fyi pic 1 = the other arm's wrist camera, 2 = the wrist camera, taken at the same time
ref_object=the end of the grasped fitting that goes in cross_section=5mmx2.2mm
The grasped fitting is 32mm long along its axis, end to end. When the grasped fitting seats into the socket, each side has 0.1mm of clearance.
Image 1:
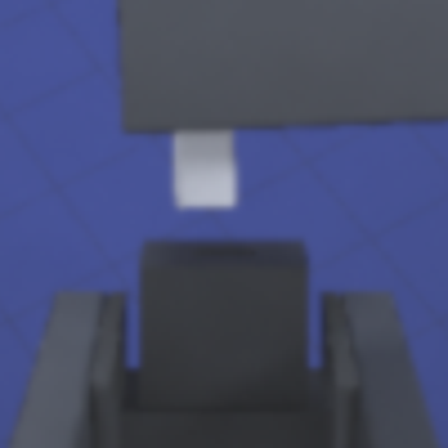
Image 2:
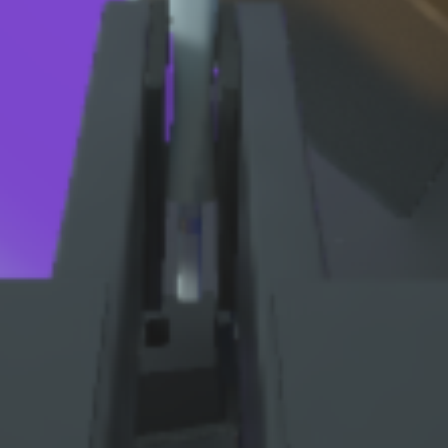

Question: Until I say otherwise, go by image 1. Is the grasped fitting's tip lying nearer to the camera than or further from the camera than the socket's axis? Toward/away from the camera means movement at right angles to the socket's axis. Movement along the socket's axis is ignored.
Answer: further
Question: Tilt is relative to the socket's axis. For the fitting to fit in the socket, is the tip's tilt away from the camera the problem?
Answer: No
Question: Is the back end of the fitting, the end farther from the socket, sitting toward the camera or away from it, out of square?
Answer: Away from it
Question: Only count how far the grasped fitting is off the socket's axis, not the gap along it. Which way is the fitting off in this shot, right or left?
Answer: It's off to the left.
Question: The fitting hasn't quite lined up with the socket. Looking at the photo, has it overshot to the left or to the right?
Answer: It has overshot to the left.
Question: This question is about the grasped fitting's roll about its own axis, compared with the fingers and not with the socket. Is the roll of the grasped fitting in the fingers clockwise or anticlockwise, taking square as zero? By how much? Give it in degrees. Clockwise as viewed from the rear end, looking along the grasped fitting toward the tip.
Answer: 0 degrees
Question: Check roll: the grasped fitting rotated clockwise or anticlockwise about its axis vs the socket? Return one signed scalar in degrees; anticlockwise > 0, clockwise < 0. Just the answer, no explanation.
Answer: 0
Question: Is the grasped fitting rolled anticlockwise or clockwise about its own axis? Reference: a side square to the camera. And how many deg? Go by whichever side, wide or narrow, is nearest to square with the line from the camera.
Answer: Unclear from this view: probably between 31 degrees clockwise and 4 degrees anticlockwise. I'd look again from closer, or from another side.
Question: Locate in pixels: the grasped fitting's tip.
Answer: (206, 205)
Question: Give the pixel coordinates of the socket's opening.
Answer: (223, 252)
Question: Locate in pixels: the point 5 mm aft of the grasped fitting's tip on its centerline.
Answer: (203, 145)
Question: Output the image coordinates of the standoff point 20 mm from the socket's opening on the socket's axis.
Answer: (223, 8)
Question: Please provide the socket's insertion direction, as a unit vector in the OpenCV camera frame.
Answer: [0.00, 0.99, 0.11]
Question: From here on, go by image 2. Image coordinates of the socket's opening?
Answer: (157, 332)
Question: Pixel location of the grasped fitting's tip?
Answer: (190, 289)
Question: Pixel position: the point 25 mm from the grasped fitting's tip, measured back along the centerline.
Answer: (193, 37)
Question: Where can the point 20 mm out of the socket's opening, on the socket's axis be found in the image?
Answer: (134, 136)
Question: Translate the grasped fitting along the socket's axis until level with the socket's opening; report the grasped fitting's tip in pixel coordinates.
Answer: (193, 320)
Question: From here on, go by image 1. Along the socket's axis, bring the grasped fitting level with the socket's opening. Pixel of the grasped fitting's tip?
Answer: (206, 244)
